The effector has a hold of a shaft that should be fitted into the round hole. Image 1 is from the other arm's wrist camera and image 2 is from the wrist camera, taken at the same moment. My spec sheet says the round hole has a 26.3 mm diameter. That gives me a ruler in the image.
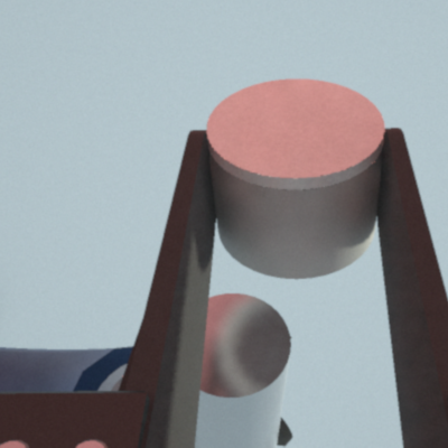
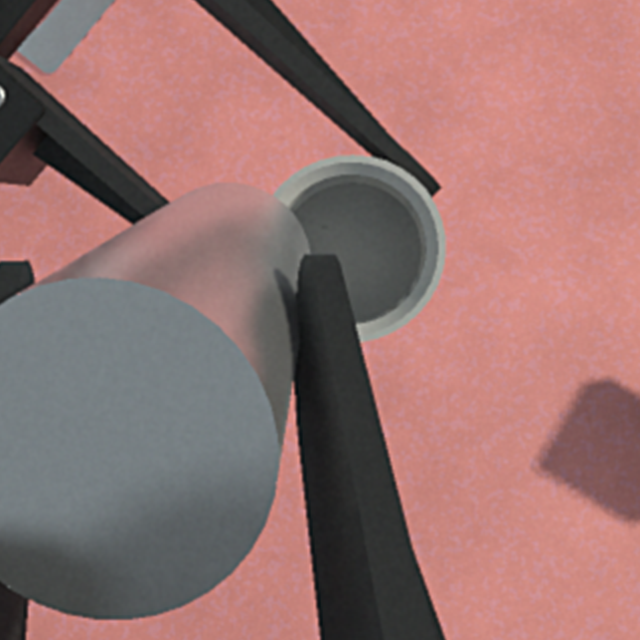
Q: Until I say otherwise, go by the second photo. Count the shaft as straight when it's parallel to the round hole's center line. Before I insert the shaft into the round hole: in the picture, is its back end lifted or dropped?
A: Dropped

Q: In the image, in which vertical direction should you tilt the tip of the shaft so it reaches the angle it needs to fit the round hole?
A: Down

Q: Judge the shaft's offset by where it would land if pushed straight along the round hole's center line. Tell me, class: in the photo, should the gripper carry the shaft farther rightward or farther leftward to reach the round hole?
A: It should carry it farther rightward.

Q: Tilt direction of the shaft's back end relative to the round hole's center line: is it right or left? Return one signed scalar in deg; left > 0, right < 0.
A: -2

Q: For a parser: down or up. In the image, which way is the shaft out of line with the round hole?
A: down

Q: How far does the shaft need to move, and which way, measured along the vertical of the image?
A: 3 mm toward the top
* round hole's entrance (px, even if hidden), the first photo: (296, 220)
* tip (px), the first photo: (232, 342)
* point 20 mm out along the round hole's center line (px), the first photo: (297, 286)
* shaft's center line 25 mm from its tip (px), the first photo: (231, 395)
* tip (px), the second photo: (227, 265)
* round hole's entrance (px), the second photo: (348, 249)
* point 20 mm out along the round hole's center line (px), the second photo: (346, 246)
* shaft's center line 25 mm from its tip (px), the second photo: (210, 290)
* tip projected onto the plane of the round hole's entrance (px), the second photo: (244, 266)
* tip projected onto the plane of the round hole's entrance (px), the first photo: (223, 260)
